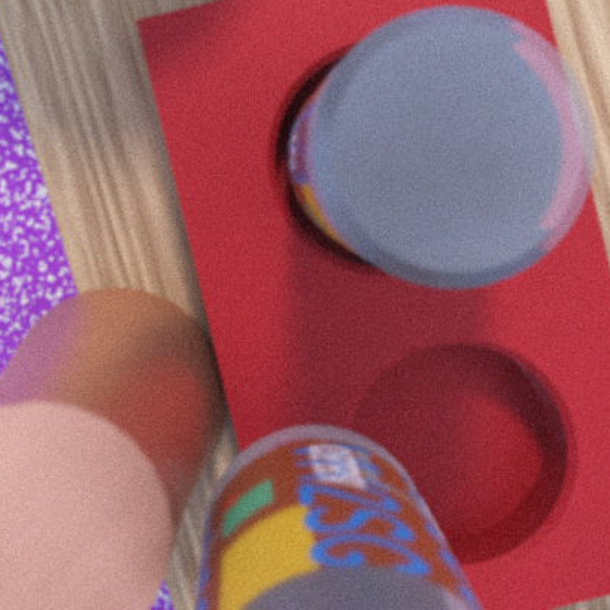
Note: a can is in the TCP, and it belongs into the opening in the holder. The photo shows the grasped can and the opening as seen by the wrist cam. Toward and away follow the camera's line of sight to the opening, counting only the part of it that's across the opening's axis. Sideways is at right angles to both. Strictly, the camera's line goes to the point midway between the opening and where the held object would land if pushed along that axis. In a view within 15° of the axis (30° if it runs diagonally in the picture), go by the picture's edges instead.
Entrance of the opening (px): (458, 456)
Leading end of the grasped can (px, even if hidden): (313, 531)
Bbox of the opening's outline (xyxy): [347, 345, 569, 567]
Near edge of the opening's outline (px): (410, 355)
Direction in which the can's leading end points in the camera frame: [0.00, 0.00, 1.00]
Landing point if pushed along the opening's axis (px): (305, 490)
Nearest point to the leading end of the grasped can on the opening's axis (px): (487, 493)
